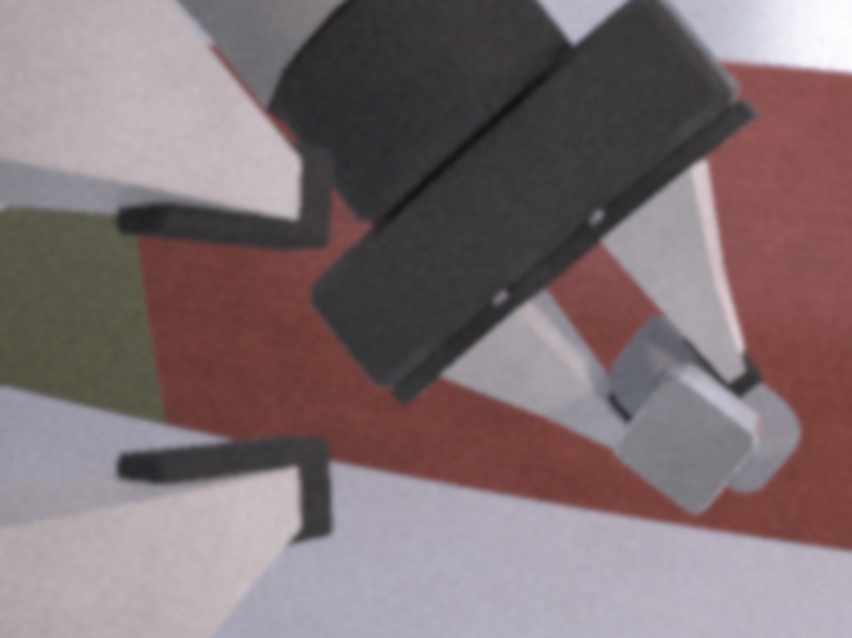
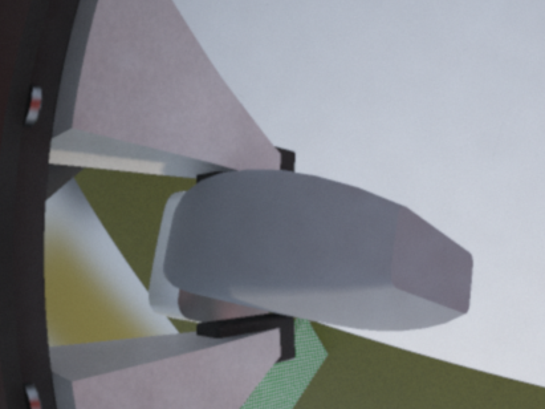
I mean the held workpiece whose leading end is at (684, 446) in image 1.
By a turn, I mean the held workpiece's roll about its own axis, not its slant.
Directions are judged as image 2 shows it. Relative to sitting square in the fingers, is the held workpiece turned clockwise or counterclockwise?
Clockwise
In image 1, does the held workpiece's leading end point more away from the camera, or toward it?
Toward
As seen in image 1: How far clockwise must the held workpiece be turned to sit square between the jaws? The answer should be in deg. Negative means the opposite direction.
13.8
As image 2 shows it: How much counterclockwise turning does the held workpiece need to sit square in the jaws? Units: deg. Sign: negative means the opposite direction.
13.8
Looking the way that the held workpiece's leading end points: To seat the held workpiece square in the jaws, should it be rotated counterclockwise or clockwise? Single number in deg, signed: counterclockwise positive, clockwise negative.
13.8
